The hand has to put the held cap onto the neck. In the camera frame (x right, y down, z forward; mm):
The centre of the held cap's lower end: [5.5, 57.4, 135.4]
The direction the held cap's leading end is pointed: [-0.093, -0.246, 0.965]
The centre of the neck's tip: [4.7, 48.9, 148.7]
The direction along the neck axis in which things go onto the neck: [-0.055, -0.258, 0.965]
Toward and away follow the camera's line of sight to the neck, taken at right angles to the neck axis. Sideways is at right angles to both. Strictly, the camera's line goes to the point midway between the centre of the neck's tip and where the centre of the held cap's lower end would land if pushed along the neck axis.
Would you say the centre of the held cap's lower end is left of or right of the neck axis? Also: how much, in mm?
1 mm left
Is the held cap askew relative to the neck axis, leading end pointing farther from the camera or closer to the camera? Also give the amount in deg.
0°
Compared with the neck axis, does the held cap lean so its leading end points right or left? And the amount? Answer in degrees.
2° left
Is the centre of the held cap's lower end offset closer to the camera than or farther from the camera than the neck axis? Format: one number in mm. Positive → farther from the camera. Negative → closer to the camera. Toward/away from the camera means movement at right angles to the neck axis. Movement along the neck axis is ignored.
+5
